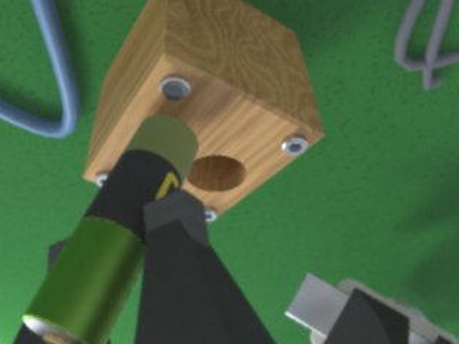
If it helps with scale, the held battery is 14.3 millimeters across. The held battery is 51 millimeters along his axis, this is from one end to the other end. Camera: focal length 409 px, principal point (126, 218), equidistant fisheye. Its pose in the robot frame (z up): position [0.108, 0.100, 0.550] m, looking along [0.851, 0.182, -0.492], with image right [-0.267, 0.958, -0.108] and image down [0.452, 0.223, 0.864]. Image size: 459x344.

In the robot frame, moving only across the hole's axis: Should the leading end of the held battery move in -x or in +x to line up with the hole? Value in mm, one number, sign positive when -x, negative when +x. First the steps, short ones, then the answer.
Move right ≈ 11.6 mm, along [-0.39, 0.92, 0.00]
Move away from the camera ≈ 19.2 mm, along [0.92, 0.39, 0.00]
x: 11.6 × -0.39 + 19.2 × 0.92 = 13.1 mm
Answer: -13.1
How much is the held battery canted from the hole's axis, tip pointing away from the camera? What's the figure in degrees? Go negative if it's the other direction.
7
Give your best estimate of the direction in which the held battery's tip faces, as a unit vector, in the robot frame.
[-0.01, 0.32, -0.95]
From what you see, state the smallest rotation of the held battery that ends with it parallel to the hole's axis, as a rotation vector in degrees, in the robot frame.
[-18, -1, 0]
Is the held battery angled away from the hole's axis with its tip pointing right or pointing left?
Right
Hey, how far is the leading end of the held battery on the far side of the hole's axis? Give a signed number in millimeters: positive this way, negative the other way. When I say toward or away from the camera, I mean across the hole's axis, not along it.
-19.2
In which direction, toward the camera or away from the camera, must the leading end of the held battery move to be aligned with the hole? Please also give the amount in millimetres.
Away, 19.2 mm
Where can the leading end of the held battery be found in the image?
(168, 138)
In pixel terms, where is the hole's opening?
(216, 174)
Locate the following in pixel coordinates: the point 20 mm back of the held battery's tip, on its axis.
(133, 204)
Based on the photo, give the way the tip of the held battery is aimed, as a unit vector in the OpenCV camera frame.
[0.41, -0.75, 0.51]
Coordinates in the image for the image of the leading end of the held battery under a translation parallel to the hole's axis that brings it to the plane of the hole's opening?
(169, 124)
